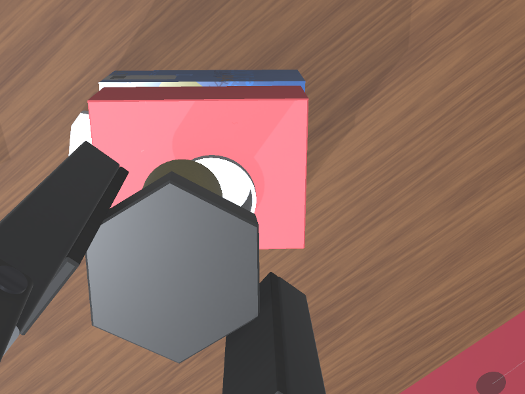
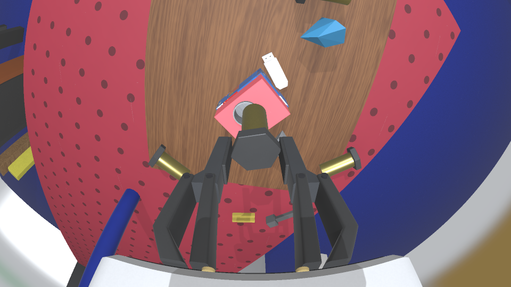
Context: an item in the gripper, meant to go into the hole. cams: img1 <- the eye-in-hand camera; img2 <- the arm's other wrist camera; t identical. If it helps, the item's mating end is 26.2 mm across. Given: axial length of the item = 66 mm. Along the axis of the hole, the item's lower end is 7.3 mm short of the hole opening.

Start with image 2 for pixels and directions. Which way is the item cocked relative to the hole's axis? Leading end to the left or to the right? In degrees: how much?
left, 1°
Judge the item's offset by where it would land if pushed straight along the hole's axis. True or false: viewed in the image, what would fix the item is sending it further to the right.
False
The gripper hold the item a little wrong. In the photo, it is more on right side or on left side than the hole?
Right side
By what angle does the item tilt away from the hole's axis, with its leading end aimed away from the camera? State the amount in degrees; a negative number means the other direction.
-6
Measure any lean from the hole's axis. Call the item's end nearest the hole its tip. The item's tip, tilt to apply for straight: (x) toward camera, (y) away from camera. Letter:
y
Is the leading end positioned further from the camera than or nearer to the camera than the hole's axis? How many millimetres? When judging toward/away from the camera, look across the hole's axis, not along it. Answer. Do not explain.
nearer, 3.5 mm
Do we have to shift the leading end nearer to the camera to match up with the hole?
no
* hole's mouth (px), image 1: [212, 200]
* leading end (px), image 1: [182, 198]
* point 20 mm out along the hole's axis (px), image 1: [209, 223]
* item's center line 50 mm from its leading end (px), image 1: [177, 251]
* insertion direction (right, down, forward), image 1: [-0.05, -0.35, 0.94]
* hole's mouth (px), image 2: [246, 114]
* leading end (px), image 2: [254, 114]
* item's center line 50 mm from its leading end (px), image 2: [255, 142]
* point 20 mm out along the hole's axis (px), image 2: [245, 121]
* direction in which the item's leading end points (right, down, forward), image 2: [-0.02, -0.61, 0.79]
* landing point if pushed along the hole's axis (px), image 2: [254, 111]
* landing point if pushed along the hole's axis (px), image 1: [184, 191]
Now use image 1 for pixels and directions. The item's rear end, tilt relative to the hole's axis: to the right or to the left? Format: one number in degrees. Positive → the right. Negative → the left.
3
